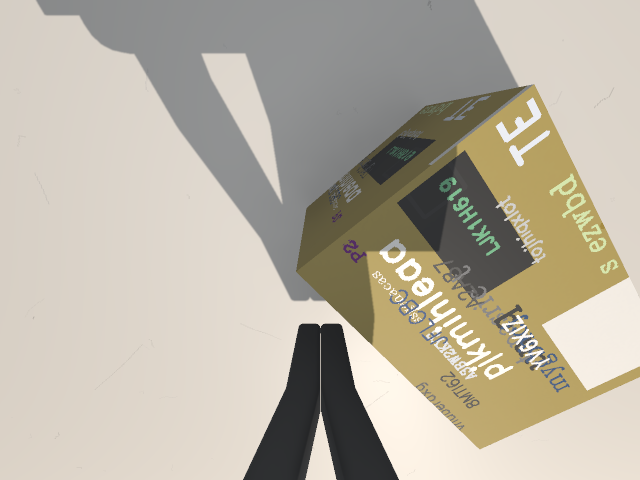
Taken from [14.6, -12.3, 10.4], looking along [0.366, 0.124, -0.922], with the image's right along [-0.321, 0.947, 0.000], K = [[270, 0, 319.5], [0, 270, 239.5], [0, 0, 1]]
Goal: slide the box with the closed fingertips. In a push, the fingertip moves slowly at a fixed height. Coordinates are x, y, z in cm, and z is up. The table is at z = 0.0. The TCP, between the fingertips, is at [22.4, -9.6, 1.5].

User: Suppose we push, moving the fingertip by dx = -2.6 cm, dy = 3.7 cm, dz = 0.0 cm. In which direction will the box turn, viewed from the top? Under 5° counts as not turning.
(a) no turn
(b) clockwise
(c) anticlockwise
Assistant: c
